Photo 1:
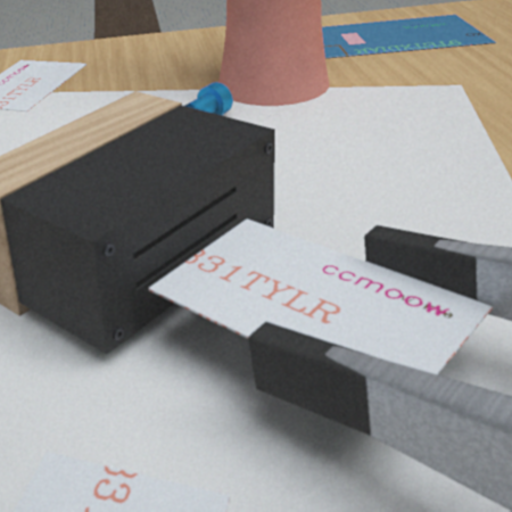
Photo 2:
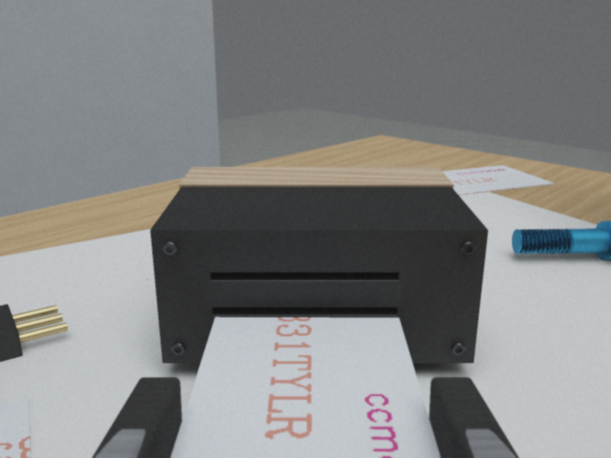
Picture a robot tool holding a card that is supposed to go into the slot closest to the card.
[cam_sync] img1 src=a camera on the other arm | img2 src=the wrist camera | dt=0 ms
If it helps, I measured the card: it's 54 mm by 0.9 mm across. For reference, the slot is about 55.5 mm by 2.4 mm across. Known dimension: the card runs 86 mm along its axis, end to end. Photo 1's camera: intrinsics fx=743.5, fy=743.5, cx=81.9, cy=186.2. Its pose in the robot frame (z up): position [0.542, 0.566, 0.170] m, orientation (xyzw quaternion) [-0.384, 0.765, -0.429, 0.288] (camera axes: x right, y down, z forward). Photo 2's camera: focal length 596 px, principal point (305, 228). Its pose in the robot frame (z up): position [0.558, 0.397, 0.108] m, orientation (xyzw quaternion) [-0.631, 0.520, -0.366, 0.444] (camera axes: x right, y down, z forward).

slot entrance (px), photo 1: (189, 249)
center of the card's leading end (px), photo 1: (200, 252)
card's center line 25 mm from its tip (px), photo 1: (261, 277)
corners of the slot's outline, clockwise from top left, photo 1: (136, 283), (236, 213), (236, 218), (137, 289)
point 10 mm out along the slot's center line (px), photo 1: (212, 258)
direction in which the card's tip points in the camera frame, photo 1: [-0.68, -0.27, 0.68]
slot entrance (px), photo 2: (304, 311)
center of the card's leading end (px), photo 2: (307, 318)
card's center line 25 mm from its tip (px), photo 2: (306, 365)
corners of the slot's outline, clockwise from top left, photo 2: (212, 308), (397, 308), (396, 315), (212, 315)
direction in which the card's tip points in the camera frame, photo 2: [0.01, -0.33, 0.94]
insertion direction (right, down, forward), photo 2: [0.00, -0.34, 0.94]
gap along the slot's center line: 4 mm
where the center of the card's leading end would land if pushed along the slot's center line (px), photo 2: (307, 312)
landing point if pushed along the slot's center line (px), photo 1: (191, 248)
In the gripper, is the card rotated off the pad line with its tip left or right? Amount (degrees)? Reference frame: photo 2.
0 degrees
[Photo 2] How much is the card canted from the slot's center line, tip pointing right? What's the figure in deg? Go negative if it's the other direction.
0
